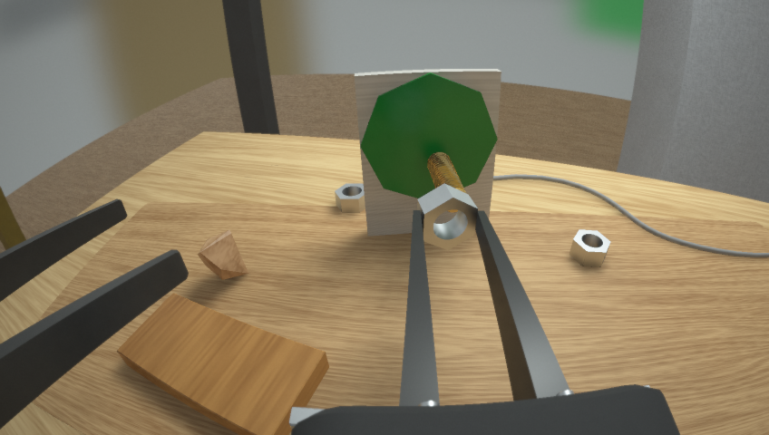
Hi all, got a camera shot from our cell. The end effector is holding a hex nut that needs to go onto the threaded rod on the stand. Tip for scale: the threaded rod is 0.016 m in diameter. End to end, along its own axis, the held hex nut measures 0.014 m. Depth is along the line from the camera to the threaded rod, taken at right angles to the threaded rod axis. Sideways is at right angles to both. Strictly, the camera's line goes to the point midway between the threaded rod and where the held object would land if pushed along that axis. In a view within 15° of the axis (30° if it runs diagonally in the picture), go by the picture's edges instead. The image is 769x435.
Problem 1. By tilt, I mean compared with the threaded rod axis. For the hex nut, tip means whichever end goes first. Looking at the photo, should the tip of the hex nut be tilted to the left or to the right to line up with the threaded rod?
To the right.
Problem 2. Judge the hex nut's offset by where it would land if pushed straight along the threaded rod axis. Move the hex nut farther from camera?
Yes
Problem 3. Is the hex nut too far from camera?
No
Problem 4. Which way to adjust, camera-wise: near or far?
Far.
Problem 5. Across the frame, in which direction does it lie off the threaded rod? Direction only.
left
